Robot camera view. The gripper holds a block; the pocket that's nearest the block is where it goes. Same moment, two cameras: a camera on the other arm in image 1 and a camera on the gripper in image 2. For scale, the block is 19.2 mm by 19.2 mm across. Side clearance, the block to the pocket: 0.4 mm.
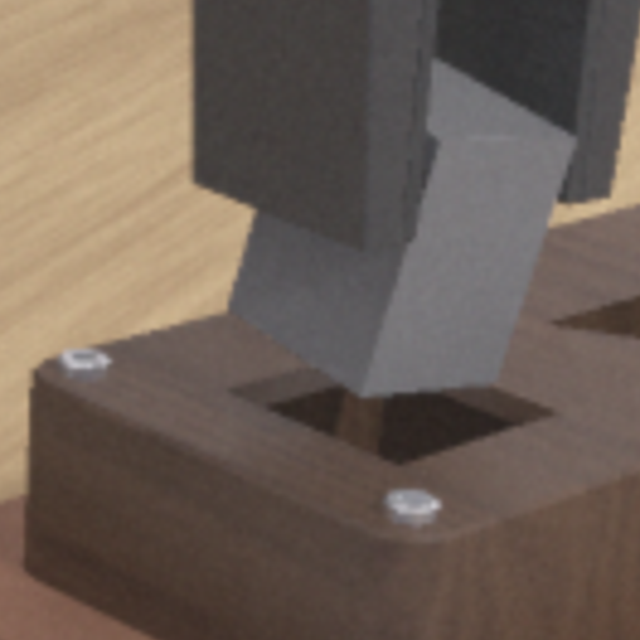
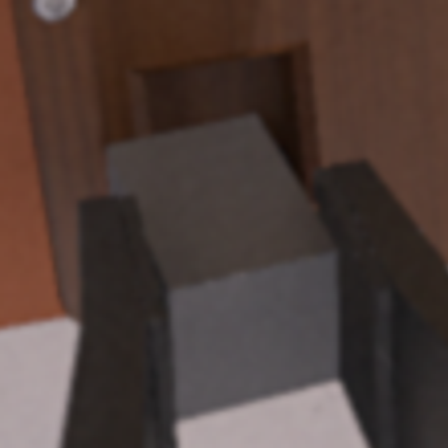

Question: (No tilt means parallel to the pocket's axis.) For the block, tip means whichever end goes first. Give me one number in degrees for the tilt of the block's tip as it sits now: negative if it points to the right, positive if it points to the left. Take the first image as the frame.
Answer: +12°
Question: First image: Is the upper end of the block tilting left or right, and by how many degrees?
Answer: Right, 12 degrees
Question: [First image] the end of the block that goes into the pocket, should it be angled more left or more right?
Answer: right
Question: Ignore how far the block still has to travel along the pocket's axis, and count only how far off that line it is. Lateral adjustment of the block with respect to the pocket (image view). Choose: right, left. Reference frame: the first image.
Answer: Right
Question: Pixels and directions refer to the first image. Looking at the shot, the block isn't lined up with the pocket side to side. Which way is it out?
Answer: Left
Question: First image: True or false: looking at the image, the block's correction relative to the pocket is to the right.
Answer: True
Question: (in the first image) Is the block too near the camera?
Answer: Yes
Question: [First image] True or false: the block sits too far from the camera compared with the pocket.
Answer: False
